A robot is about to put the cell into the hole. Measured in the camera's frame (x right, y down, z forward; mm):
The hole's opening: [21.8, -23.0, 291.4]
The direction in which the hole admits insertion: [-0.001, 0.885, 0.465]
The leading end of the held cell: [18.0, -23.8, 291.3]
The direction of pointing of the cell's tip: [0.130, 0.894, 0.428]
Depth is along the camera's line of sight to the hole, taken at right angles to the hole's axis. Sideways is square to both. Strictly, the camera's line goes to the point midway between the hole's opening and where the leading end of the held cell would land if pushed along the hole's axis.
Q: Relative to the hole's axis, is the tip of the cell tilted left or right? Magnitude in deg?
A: 8 degrees right

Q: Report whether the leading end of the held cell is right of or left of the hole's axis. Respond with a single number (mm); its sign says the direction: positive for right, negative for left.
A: -4

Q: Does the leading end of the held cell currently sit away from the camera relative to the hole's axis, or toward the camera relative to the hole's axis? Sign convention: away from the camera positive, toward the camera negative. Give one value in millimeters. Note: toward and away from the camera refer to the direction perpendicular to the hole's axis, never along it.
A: 0

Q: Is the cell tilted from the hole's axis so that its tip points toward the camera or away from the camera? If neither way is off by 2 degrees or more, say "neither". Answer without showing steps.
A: neither
